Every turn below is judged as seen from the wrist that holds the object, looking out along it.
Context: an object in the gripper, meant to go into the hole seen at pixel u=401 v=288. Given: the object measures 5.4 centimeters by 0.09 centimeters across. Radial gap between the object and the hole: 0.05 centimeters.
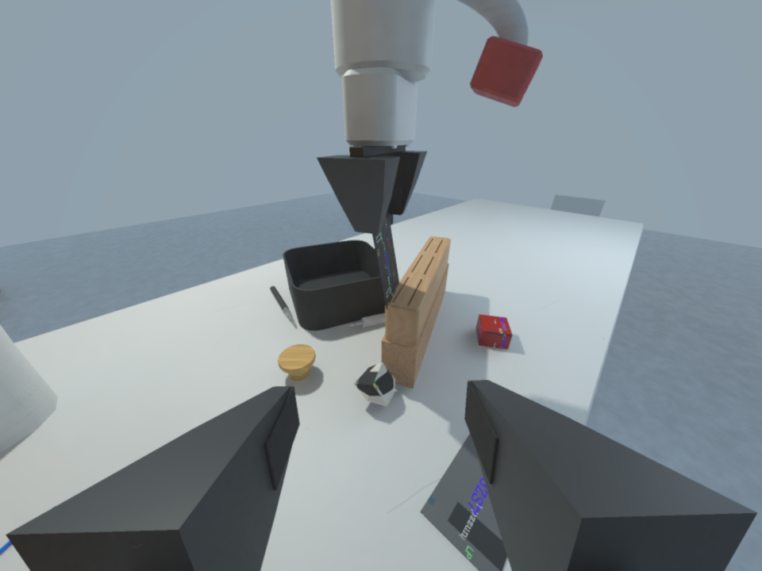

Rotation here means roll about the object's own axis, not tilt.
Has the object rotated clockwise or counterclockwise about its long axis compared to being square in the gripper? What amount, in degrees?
counterclockwise, 6 degrees
